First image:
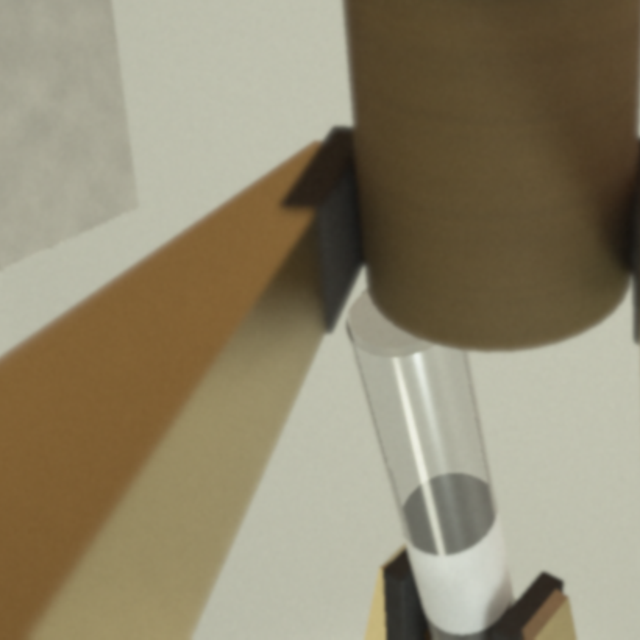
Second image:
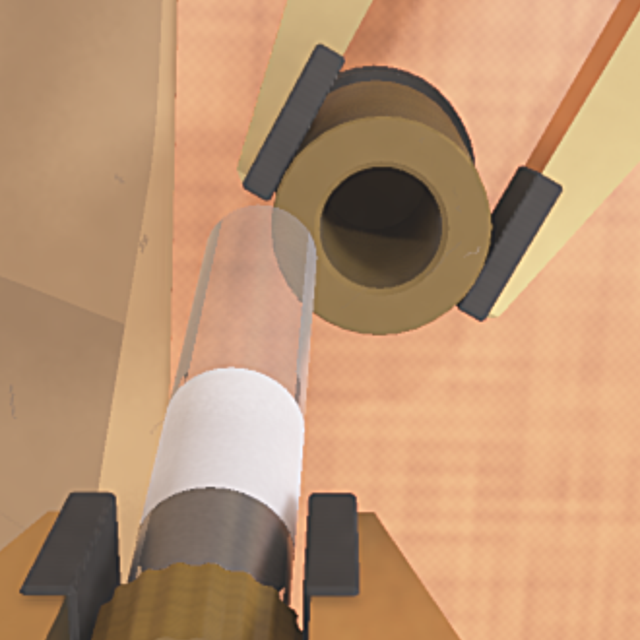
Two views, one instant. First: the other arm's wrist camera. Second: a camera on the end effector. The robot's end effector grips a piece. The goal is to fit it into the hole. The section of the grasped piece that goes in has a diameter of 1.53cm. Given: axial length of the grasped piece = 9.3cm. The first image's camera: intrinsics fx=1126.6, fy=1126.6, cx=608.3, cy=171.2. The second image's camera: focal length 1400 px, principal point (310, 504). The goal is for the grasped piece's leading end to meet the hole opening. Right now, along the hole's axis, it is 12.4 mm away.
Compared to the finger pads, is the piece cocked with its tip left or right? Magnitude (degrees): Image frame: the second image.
1° right
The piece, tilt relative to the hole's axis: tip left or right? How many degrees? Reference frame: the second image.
1° right
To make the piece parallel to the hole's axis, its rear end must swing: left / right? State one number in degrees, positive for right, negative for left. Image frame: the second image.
1
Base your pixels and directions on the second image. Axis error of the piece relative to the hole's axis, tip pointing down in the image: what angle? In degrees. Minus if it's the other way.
-11
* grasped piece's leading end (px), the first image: (401, 309)
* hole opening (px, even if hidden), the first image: (500, 272)
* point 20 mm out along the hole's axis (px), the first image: (502, 401)
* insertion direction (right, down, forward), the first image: [0.03, -0.88, -0.48]
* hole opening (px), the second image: (381, 229)
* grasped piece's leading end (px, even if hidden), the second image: (261, 254)
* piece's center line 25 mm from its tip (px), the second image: (248, 340)
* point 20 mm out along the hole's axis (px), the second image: (385, 262)
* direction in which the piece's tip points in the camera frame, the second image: [0.04, -0.56, 0.82]
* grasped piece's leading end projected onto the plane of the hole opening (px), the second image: (265, 234)
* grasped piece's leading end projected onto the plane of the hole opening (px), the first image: (396, 230)
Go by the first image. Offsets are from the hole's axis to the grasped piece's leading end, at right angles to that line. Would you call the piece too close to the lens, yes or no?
No
